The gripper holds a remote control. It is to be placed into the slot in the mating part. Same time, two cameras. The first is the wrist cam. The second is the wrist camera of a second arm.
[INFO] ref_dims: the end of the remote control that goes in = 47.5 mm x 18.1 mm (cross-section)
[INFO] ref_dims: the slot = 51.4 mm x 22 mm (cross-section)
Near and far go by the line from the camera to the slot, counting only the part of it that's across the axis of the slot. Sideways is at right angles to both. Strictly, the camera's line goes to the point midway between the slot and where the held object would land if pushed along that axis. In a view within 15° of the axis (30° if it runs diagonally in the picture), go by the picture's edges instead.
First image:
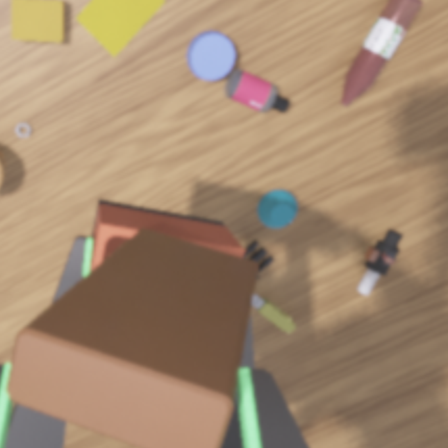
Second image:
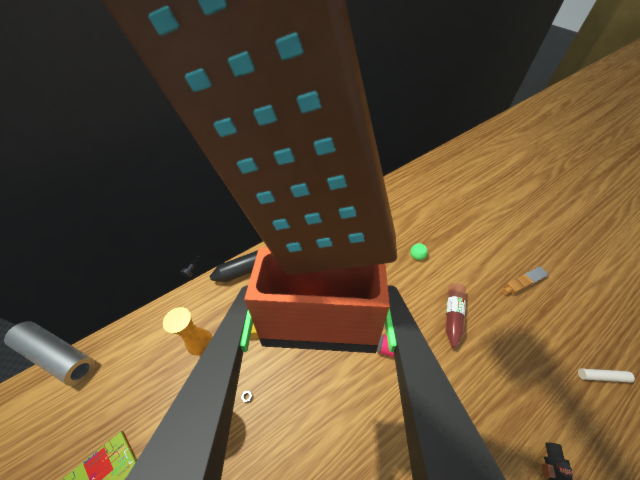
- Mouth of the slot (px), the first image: (165, 271)
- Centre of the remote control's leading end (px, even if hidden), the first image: (192, 266)
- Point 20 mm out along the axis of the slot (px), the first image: (172, 289)
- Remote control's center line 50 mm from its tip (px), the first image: (169, 305)
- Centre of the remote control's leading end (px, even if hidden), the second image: (339, 253)
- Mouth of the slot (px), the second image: (318, 274)
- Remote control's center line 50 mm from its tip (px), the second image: (294, 148)
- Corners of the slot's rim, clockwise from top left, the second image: (264, 252), (378, 257), (381, 299), (253, 293)
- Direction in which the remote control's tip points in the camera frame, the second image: [0.31, 0.67, 0.68]
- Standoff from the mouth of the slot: 7.2 mm
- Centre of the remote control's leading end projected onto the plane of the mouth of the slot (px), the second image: (338, 264)
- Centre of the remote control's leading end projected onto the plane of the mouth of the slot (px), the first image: (189, 260)

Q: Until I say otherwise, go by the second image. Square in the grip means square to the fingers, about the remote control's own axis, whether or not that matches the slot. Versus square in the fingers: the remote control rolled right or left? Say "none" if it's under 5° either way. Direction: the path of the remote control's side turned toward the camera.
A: Left

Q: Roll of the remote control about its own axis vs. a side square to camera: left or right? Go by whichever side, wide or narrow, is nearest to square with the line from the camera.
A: Left

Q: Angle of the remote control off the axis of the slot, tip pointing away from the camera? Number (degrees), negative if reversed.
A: -2

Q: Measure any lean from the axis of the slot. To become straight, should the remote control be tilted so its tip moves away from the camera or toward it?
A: It should be tilted so its tip moves away from the camera.

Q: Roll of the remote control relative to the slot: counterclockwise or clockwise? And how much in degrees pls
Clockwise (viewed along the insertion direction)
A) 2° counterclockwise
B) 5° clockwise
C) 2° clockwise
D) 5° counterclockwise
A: C

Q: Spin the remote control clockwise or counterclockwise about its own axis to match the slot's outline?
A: Counterclockwise

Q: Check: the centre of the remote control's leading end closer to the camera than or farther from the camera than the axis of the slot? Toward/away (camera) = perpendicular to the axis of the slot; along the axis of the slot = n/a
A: Farther

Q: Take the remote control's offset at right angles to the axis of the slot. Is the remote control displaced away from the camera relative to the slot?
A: Yes

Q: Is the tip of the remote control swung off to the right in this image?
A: Yes.

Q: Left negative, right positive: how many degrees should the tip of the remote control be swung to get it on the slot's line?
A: -18°
